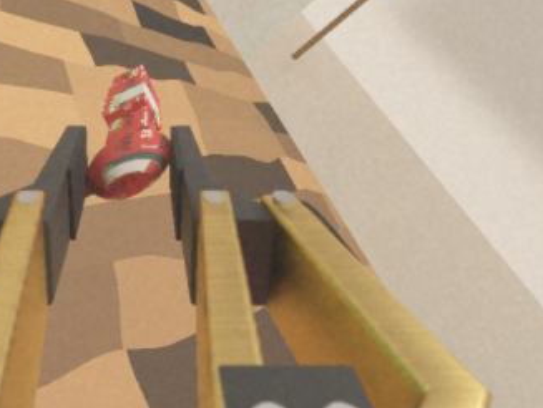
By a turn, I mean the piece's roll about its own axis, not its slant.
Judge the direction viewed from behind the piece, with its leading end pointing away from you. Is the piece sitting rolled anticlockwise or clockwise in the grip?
Anticlockwise
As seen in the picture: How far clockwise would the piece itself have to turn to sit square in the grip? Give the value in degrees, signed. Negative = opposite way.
26
